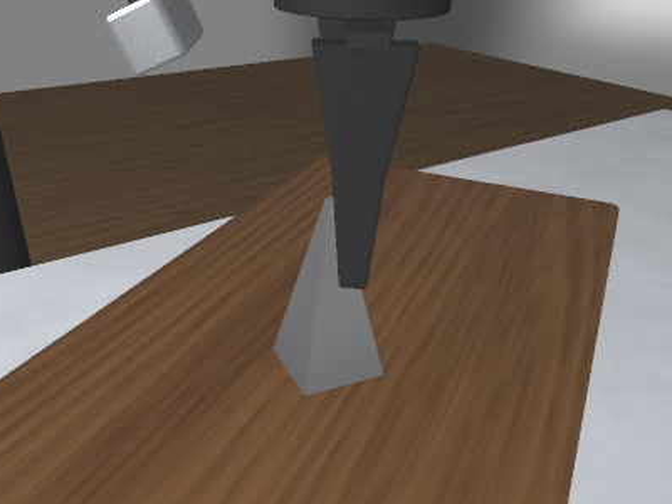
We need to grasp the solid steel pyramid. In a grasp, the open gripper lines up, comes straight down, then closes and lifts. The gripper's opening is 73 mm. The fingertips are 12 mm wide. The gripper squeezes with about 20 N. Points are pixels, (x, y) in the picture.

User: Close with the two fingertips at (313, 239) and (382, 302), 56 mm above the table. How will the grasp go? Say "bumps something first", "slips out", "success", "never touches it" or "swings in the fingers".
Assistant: success
